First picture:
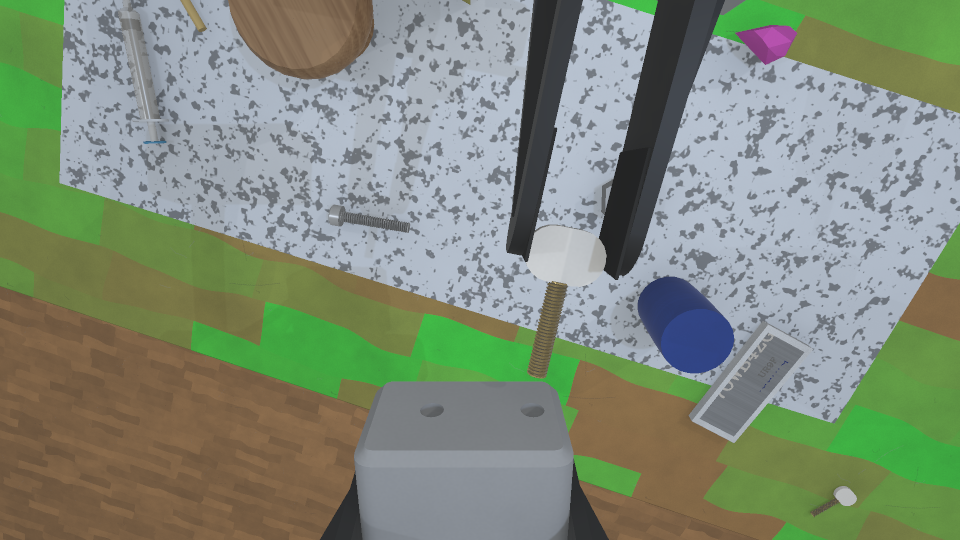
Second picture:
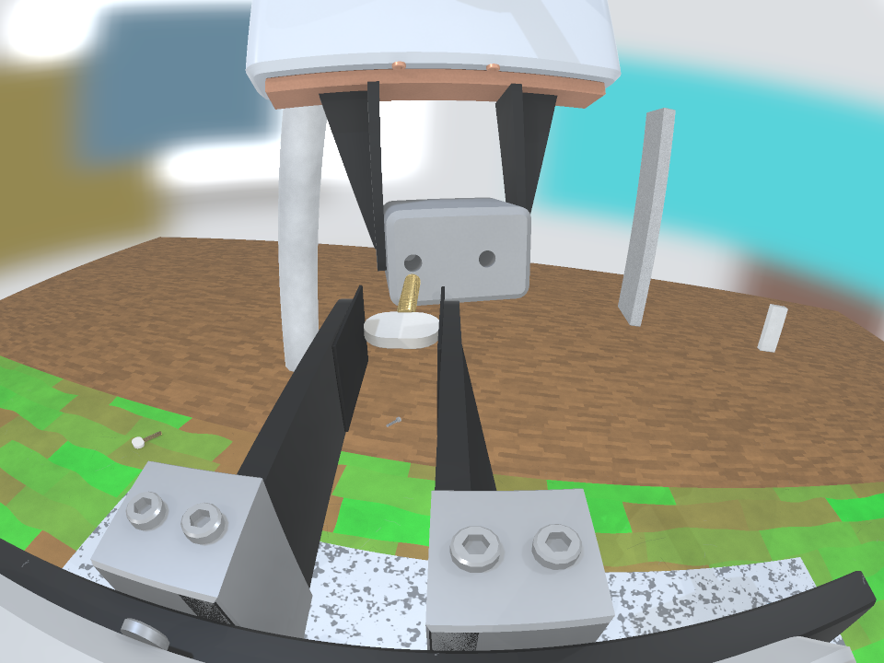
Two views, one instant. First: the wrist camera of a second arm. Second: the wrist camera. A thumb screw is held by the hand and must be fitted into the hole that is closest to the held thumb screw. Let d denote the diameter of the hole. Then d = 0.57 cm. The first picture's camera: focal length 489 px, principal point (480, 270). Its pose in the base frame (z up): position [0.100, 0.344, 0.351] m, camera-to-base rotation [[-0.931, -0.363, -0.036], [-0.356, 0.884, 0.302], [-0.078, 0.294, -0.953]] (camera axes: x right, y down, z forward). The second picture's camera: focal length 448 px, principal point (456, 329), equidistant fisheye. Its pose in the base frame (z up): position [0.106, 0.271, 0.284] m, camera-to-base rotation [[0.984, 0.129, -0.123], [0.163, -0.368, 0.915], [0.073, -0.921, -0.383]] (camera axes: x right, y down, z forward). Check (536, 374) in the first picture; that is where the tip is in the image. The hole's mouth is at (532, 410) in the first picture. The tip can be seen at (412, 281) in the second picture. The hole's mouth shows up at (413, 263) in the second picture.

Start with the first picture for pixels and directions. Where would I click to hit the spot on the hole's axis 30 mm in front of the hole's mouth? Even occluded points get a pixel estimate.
(537, 294)
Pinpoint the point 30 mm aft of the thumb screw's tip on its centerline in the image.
(564, 254)
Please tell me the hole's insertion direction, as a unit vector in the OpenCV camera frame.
[0.00, 0.94, 0.33]
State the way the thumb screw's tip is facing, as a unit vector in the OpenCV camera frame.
[-0.20, 0.96, 0.19]
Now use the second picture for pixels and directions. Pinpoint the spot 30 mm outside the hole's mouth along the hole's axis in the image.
(425, 289)
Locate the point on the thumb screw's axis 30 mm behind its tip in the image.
(402, 330)
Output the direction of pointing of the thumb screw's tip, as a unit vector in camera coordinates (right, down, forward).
[0.00, -0.49, 0.87]
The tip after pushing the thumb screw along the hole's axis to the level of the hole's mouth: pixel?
(410, 275)
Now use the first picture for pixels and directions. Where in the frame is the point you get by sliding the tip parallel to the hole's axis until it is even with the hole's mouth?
(535, 400)
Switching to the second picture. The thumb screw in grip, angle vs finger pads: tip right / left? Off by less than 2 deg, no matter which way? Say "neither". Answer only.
neither
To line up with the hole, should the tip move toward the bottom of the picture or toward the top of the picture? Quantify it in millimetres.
up, 3.9 mm
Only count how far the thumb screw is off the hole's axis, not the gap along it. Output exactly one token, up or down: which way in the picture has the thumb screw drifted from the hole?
down
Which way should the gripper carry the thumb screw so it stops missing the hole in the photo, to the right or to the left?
It should carry it to the right.
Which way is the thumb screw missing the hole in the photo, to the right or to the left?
It's missing it to the left.
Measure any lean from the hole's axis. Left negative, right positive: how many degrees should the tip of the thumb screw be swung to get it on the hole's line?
-11°
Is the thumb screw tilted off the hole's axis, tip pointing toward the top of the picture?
yes
